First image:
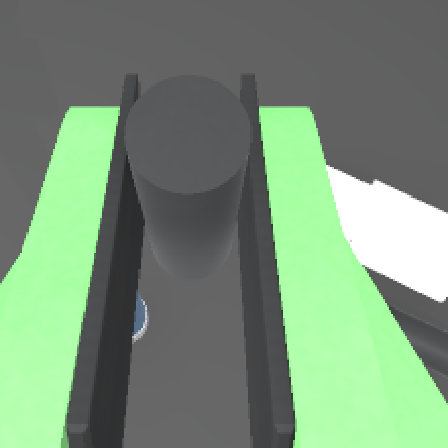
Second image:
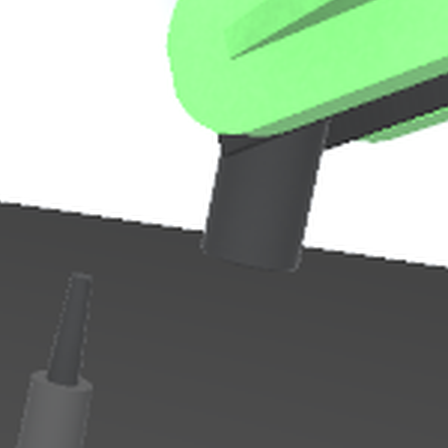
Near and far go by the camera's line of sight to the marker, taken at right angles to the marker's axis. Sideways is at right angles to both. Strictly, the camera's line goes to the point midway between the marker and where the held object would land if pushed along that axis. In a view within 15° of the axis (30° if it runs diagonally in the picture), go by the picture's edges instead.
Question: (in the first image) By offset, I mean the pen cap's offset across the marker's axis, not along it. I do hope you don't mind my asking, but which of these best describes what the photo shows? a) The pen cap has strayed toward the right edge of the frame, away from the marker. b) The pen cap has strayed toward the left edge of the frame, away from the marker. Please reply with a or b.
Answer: a
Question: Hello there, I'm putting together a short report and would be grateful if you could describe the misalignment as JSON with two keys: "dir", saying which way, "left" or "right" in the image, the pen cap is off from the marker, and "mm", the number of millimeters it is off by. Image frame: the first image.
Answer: {"dir": "right", "mm": 15.1}
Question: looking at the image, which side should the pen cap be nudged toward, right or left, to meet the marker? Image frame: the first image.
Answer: left
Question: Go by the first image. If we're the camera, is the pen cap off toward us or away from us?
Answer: toward us
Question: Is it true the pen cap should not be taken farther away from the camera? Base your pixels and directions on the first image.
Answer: No
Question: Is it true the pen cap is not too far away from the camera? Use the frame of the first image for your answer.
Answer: Yes
